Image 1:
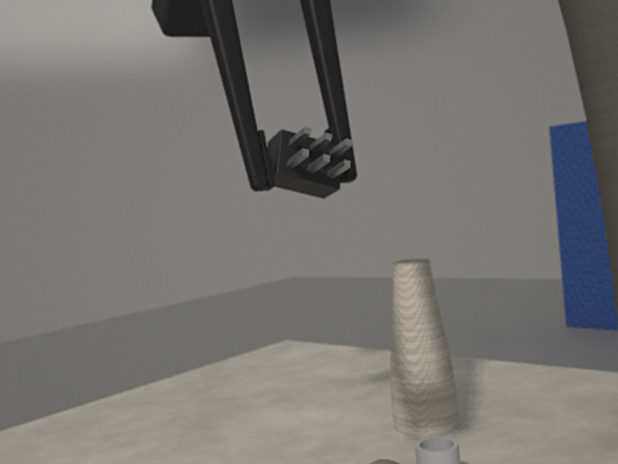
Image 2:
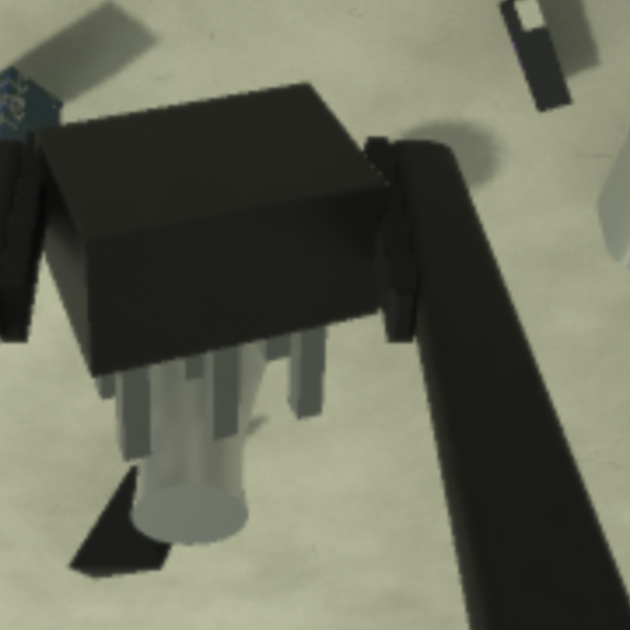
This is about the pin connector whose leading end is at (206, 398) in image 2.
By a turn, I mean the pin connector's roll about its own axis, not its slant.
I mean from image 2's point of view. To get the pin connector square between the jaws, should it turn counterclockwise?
no
